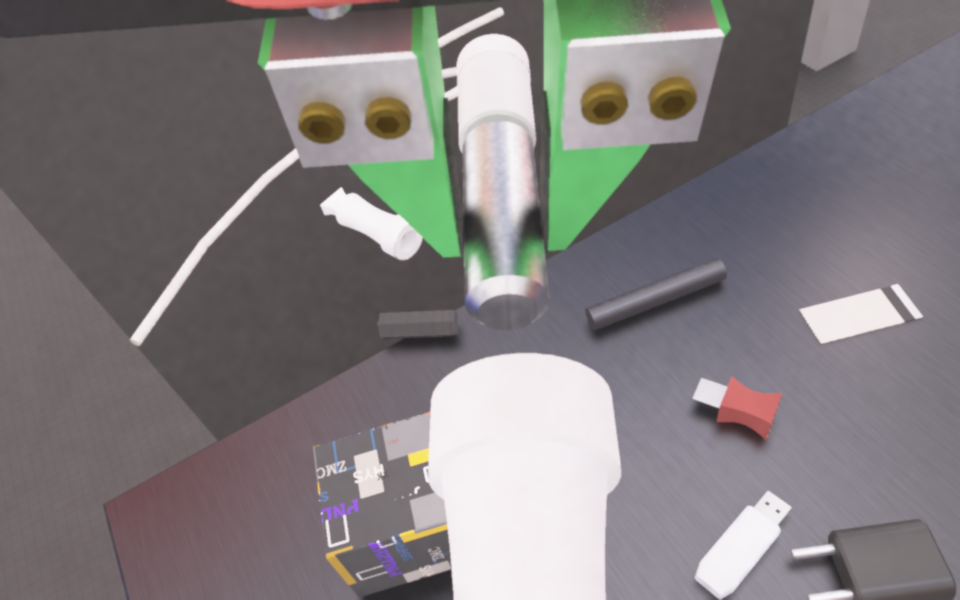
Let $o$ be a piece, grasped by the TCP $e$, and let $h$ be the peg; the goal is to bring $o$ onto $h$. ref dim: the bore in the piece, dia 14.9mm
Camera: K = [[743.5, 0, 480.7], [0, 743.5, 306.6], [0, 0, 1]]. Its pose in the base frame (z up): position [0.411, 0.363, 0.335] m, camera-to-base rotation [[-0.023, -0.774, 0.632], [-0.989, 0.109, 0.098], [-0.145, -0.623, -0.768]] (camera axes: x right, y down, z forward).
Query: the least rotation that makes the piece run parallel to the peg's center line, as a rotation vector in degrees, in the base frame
[0, 0, 1]
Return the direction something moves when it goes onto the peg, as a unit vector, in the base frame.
[1.00, 0.00, 0.02]
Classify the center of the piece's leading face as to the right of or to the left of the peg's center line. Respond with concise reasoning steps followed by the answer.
Leading end at [521, 402], peg at [507, 312]
Gap along the axis ≈ 17.9 mm
Pushed straight on, it lands at [514, 304]
Its miss has a component of 7.1 px right
Scale that way ≈ 6.27 px/mm
Offset = 7.1 / 6.27 = 1.1 mm
Final answer: right
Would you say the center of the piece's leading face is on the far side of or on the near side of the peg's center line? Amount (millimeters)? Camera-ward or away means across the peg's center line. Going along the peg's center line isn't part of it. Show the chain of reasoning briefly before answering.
Leading end at [521, 402], peg at [507, 312]
Gap along the axis ≈ 17.9 mm
Pushed straight on, it lands at [514, 304]
Its miss has a component of 7.7 px to the near side
Scale that way ≈ 3.83 px/mm
Offset = 7.7 / 3.83 = 2.0 mm
Final answer: 2.0 mm to the near side
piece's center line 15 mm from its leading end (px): [525, 501]
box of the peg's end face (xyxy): [477, 293, 537, 330]
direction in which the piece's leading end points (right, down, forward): [0.00, -0.79, 0.61]
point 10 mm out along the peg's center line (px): [510, 364]
